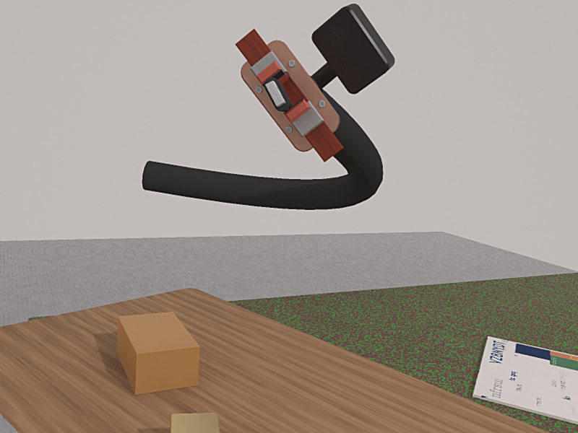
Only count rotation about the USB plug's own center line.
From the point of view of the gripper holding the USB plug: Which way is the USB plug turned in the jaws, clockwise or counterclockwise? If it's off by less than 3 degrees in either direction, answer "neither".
Counterclockwise

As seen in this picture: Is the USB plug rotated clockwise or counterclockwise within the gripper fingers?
Clockwise

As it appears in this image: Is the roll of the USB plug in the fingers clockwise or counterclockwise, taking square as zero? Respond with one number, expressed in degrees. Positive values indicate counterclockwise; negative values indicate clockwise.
-10

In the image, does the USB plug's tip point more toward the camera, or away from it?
Toward

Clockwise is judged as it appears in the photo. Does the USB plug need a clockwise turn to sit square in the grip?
No
